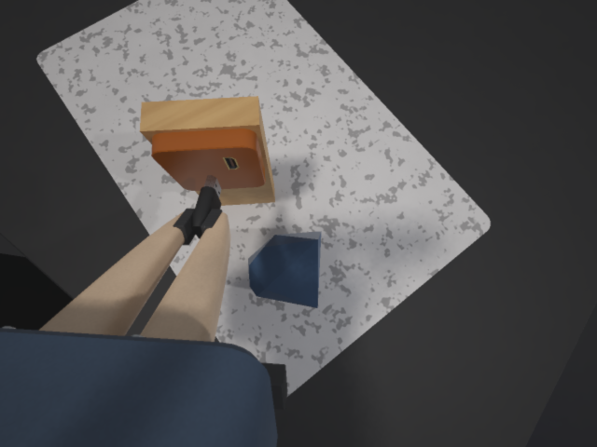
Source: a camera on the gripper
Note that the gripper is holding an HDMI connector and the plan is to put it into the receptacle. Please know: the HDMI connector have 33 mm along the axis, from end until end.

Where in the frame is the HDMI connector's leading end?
(215, 183)
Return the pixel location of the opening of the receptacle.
(231, 163)
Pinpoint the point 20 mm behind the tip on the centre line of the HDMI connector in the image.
(207, 212)
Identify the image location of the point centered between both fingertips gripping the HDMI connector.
(206, 218)
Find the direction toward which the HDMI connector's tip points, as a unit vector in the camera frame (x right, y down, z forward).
[0.07, -0.84, 0.54]
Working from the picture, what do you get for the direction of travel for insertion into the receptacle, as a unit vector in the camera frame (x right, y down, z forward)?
[-0.07, -0.97, 0.24]
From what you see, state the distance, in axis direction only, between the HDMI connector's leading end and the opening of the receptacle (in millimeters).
11
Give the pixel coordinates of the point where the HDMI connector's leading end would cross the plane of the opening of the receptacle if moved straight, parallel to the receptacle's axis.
(215, 164)
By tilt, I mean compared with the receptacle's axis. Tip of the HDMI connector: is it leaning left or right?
Right.
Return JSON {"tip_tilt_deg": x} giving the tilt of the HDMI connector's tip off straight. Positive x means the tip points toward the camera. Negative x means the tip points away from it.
{"tip_tilt_deg": -16.5}
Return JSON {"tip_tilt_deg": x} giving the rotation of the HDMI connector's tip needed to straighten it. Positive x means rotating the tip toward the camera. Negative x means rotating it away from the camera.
{"tip_tilt_deg": 16.5}
